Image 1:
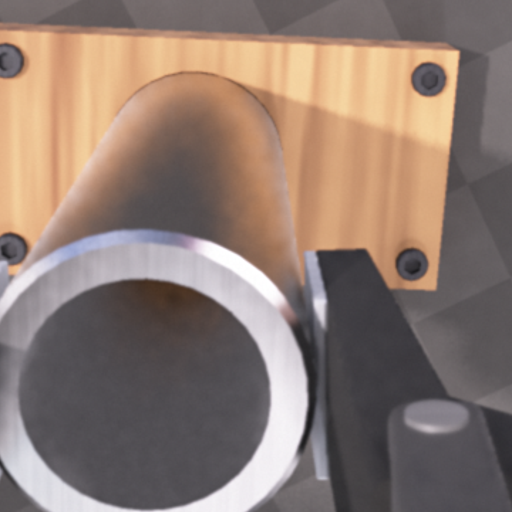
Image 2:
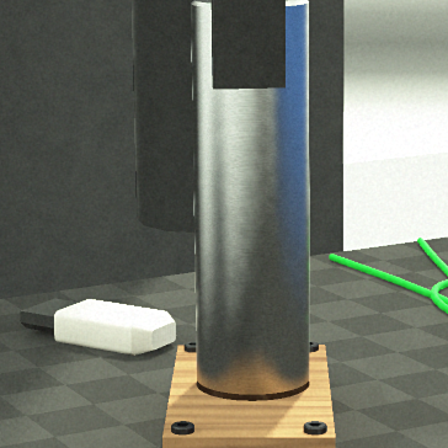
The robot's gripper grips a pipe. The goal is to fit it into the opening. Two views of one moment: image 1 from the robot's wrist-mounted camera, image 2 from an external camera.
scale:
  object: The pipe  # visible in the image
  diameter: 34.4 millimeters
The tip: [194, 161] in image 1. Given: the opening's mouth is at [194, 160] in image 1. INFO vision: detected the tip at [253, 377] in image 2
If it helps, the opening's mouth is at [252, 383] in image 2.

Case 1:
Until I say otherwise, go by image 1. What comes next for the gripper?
It's lined up and straight, so push it straight in.
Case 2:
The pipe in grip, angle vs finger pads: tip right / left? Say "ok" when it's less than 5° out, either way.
ok
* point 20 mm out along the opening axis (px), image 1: [190, 183]
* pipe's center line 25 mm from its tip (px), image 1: [188, 191]
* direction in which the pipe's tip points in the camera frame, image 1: [-0.02, -0.31, 0.95]
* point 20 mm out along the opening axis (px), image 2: [252, 320]
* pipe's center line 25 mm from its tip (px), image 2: [252, 298]
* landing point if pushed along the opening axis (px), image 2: [253, 383]
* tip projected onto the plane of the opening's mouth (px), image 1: [194, 159]
